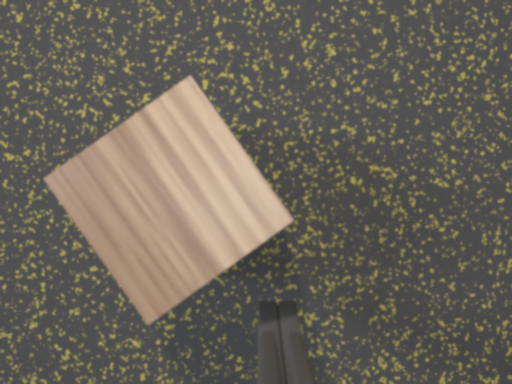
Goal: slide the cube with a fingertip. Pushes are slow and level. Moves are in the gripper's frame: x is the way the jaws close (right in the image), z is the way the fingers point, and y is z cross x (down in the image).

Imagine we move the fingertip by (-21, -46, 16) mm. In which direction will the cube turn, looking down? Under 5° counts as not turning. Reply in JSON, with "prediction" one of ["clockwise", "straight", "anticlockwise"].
{"prediction": "anticlockwise"}

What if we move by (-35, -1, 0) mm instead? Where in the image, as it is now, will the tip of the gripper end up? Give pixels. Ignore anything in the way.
(180, 308)
